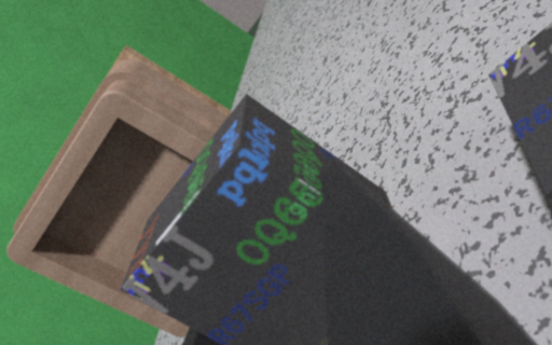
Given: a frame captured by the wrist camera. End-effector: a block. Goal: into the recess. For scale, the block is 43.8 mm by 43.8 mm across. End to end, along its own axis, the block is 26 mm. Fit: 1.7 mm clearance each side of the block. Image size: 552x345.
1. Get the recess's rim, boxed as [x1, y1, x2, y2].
[31, 117, 271, 321]

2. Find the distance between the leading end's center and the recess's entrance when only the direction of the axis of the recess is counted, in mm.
7.3

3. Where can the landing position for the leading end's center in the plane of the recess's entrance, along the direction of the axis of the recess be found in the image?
(263, 191)

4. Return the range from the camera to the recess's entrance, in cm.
14.2 cm

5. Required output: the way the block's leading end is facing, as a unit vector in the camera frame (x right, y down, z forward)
[0.00, -0.41, 0.91]

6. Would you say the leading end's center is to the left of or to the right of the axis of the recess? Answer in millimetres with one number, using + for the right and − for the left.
+29.5

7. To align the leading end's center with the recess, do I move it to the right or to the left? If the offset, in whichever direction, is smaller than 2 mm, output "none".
Left

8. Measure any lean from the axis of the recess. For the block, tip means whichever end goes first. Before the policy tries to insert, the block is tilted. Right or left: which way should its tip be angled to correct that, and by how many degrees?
Left, 5 degrees

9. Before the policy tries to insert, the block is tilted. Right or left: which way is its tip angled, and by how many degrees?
Right, 5 degrees

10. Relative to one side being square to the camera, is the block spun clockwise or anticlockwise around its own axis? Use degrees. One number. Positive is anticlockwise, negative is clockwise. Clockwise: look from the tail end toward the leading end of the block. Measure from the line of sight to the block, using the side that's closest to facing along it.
-36

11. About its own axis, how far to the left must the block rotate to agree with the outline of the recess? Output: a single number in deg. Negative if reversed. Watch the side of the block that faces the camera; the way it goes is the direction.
+1

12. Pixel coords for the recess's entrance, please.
(151, 228)

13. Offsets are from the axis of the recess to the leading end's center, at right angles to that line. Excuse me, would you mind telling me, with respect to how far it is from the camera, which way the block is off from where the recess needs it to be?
Too near the camera

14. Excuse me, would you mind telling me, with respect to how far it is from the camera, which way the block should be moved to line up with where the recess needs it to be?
Farther from the camera

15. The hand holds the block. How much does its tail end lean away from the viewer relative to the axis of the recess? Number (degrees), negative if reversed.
+3

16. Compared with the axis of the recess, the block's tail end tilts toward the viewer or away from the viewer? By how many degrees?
3° away

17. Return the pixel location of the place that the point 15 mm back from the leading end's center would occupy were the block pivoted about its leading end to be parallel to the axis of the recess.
(270, 238)

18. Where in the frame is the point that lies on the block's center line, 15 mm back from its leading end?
(264, 241)

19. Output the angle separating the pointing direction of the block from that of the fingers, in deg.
0
